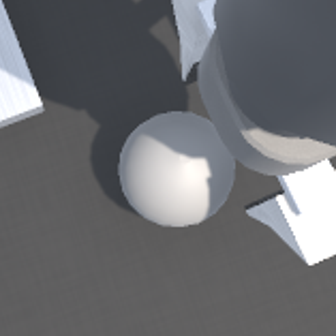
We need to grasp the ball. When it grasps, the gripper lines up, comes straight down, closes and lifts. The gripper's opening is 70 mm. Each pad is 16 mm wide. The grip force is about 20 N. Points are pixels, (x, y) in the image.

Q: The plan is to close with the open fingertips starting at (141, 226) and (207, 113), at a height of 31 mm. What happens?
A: It's held firmly, and lifts cleanly.
